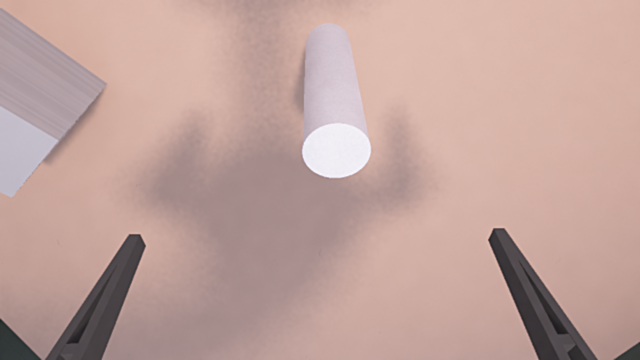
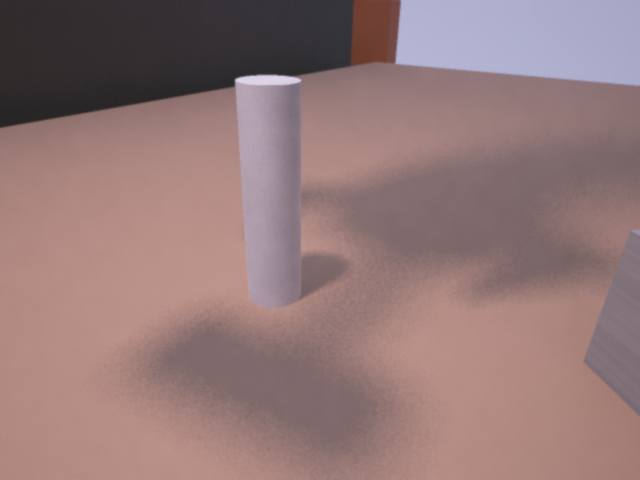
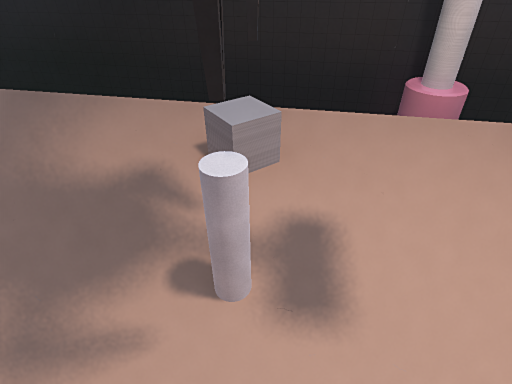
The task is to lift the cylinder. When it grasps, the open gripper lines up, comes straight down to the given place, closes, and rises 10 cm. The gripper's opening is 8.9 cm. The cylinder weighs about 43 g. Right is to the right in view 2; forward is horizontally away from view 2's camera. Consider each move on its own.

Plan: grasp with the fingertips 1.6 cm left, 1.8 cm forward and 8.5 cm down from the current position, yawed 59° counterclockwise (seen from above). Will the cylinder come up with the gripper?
No.

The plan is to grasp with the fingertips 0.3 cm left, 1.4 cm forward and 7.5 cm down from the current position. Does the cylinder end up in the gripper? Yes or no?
Yes

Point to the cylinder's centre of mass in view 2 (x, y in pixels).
[272, 198]

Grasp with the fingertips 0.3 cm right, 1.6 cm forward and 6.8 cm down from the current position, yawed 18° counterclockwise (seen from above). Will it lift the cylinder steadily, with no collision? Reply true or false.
true

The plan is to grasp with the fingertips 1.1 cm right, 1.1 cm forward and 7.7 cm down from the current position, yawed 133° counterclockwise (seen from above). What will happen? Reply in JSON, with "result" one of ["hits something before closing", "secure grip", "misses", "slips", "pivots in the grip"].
{"result": "slips"}
